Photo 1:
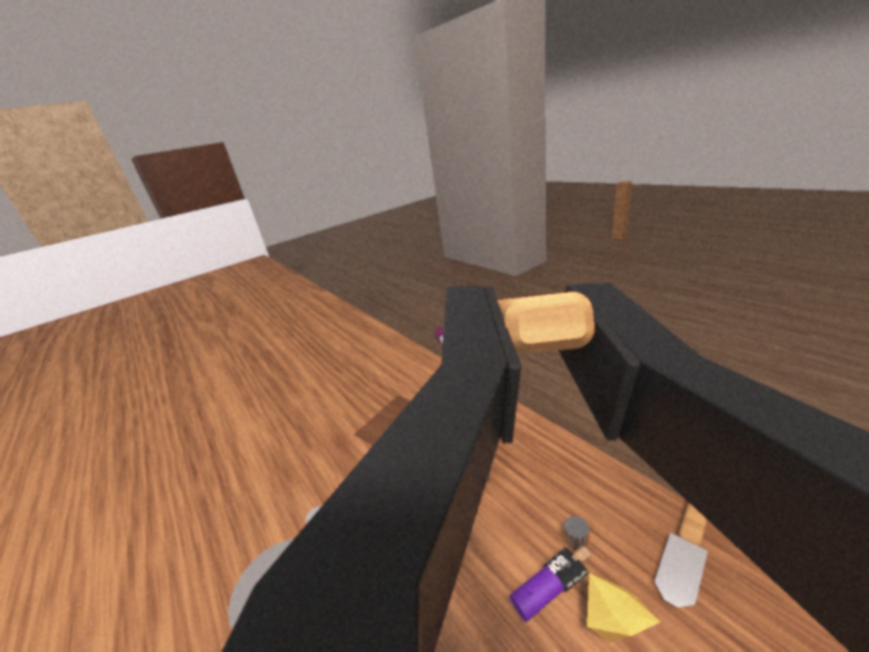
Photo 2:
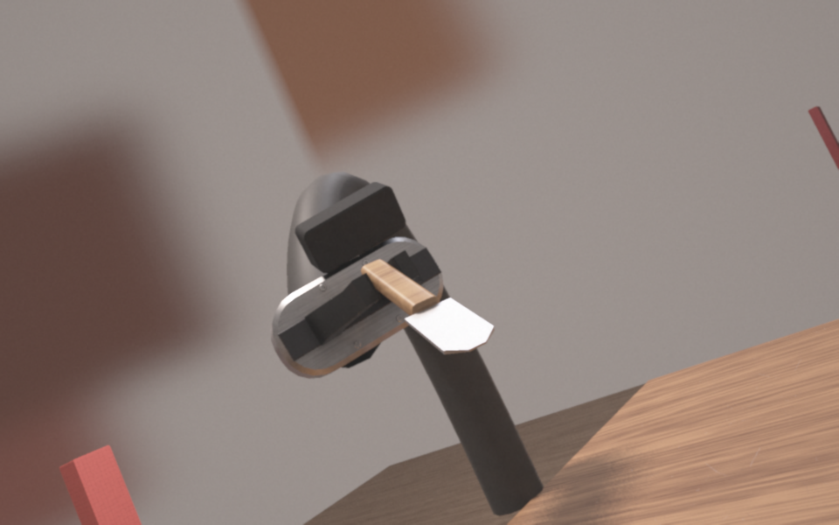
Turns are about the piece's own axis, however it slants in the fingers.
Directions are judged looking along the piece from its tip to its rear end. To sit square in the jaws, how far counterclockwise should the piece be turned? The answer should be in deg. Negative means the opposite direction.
6
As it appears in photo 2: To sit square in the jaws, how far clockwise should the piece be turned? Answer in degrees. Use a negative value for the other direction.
-6
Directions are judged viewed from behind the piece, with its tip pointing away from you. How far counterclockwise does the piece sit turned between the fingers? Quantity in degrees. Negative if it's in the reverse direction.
6
